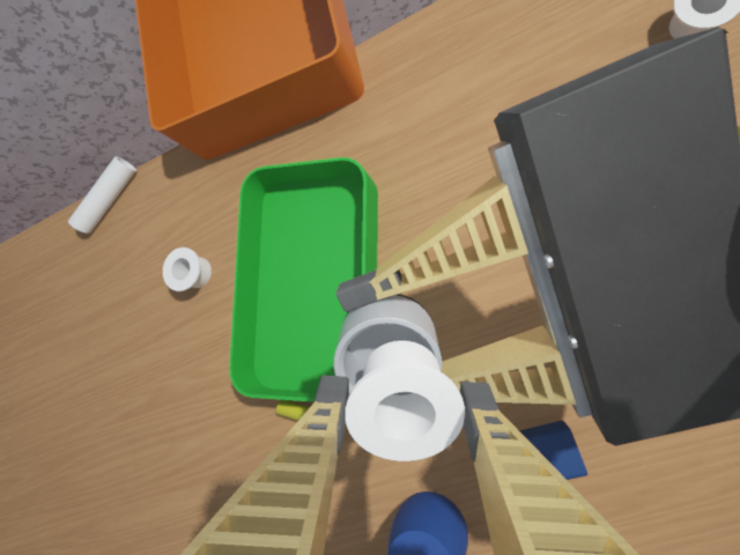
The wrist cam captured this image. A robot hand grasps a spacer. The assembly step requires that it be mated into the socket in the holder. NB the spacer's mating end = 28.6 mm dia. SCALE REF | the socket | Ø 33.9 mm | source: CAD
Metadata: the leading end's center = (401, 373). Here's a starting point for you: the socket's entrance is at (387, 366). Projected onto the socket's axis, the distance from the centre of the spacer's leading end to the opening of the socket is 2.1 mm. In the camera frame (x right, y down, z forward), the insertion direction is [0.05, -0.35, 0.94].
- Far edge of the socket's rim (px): (388, 403)
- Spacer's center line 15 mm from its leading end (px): (403, 400)
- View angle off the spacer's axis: 36°
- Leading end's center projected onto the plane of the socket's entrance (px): (401, 370)
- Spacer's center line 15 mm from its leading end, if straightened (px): (402, 398)
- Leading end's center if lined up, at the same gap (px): (387, 369)

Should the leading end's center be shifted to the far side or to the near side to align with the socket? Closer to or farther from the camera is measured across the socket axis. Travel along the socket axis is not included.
Near side

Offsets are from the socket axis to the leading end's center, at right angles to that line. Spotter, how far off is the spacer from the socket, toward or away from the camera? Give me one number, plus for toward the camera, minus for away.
-1.7 mm
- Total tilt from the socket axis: 3°
